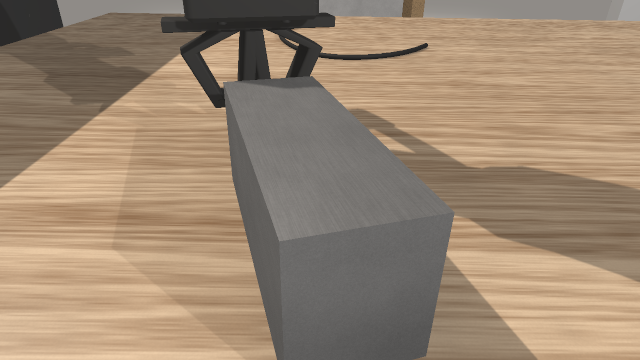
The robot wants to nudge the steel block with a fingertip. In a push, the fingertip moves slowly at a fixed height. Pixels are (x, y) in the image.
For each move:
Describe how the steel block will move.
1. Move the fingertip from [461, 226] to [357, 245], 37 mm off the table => It slides, and turns clockwise by about 20° (seen from above).
